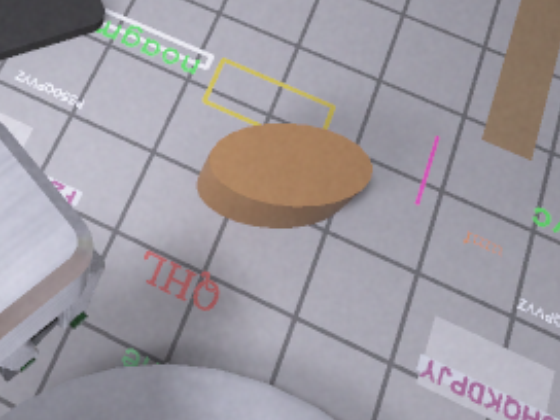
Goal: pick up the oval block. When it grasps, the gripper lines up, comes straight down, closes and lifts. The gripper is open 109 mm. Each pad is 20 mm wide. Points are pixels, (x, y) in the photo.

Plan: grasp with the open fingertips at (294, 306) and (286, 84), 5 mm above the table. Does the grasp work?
Yes.
